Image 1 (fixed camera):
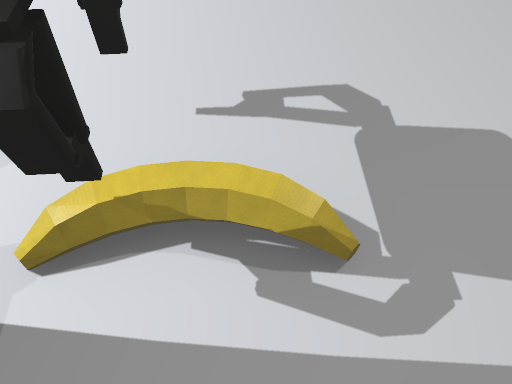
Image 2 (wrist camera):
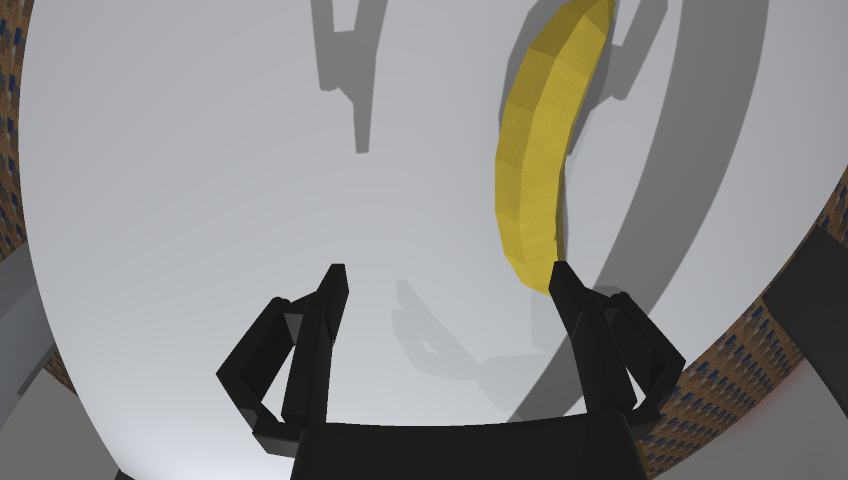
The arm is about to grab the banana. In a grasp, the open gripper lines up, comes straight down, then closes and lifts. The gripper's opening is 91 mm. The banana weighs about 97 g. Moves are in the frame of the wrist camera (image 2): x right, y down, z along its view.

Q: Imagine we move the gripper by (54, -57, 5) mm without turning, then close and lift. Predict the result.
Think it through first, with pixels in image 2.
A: Open fingertips: (468, 152) and (639, 161)
Their height above the table: 11 mm
Way in: clear.
The fingers overlap it by 19 mm from their tips.
Width at the pads: 35 mm
Once gripped, the pads press on it head-on.
Weight: about 97 g
Center of mass: (546, 161), 8 mm horizontally from the middle of where it's gripped
The pads can hold that.
Answer: It's held firmly, and lifts cleanly.
